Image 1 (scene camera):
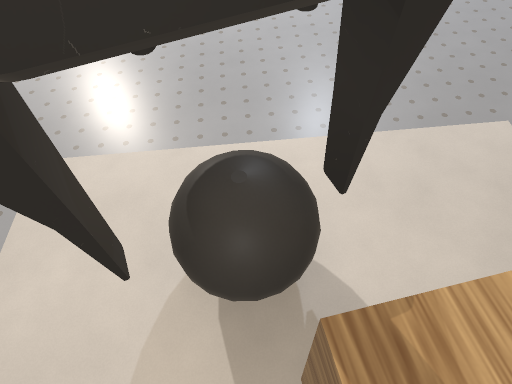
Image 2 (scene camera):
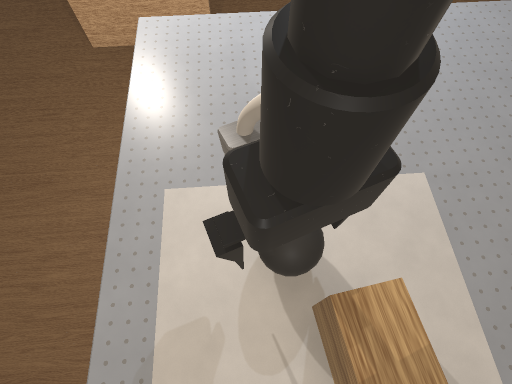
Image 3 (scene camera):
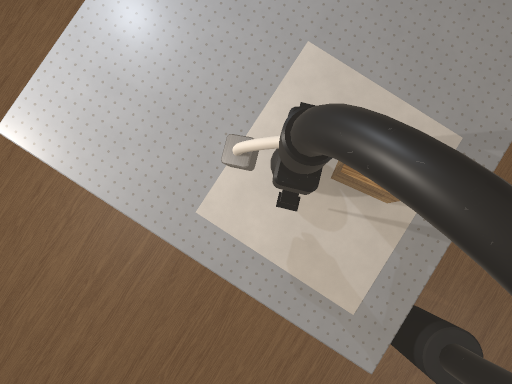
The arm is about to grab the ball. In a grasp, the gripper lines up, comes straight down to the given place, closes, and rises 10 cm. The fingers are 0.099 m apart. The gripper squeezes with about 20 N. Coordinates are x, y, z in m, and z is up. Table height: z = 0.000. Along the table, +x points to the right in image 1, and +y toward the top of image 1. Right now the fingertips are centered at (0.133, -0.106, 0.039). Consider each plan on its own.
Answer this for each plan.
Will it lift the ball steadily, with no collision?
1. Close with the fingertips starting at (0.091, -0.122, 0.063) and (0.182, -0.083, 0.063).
No
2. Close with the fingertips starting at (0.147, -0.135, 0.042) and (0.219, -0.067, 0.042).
No
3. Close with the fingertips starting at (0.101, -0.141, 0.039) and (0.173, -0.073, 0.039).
Yes
